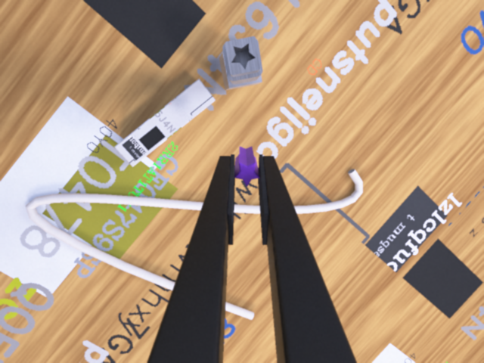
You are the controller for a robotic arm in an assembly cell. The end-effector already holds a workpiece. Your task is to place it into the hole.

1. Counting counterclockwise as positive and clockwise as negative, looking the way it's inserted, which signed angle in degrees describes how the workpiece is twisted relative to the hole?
-10°
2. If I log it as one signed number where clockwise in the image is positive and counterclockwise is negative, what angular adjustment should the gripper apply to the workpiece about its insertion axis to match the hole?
-10°
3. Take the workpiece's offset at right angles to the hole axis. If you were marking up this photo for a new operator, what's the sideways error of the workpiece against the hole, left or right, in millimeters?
Right, 1.4 mm
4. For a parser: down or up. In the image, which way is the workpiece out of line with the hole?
down
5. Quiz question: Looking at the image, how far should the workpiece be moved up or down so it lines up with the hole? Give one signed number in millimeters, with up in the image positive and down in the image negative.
+45.5 mm
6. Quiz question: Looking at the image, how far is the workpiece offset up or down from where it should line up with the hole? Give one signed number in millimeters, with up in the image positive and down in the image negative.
-45.5 mm
